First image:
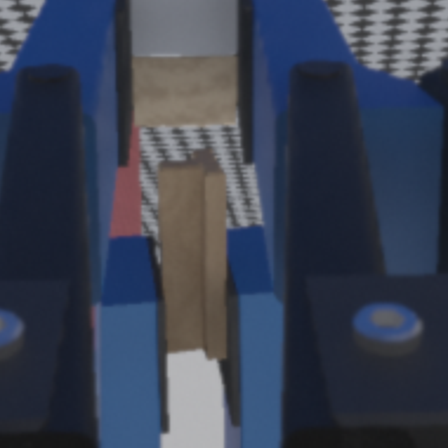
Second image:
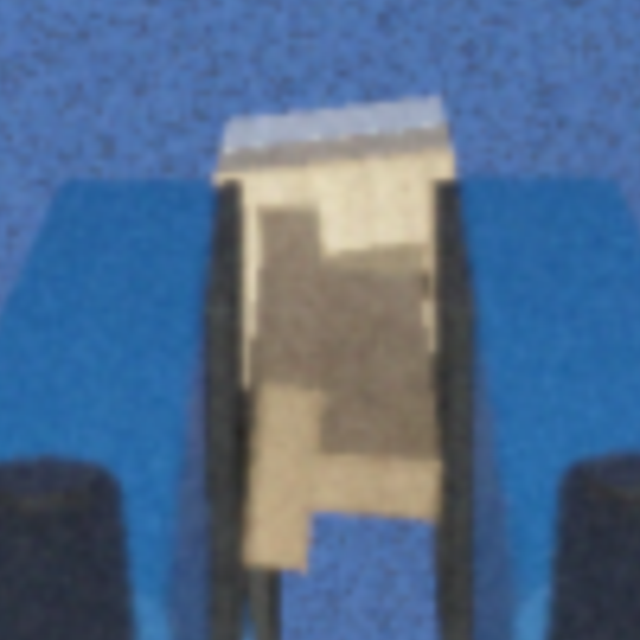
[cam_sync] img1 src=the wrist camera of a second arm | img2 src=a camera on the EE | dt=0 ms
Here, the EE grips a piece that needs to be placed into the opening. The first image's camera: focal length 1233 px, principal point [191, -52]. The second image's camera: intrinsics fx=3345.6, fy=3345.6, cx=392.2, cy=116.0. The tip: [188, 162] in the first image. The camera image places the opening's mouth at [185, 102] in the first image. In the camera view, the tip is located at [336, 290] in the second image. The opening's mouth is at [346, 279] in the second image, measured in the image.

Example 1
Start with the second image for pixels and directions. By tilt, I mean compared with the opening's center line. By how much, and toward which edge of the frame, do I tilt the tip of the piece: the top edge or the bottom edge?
7° toward the bottom edge

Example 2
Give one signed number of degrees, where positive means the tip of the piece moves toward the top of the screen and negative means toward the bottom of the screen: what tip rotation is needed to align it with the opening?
-7

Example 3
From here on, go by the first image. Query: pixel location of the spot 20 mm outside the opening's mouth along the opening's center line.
[186, 209]

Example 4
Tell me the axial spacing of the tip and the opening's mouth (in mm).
12.0 mm

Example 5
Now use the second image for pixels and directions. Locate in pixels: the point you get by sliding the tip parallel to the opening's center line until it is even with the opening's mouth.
[336, 257]

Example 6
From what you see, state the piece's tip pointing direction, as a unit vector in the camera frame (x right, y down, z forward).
[-0.03, -0.25, 0.97]

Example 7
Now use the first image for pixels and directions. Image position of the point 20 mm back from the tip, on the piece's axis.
[190, 271]

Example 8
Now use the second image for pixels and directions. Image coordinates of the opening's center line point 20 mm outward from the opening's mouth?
[347, 339]

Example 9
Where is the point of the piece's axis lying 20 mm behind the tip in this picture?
[341, 396]

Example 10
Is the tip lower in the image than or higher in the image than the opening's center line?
higher

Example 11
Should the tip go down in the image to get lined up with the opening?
yes

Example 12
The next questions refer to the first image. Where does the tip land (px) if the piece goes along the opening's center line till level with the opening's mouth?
[188, 97]

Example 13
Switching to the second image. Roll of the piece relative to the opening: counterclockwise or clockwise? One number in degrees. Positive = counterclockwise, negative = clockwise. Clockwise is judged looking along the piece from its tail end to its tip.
-12

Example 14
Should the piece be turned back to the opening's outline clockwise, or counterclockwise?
counterclockwise

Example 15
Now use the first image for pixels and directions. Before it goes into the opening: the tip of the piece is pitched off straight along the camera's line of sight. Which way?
Away from the lens

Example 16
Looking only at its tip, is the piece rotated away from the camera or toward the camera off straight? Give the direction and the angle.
Away from the camera, 7°
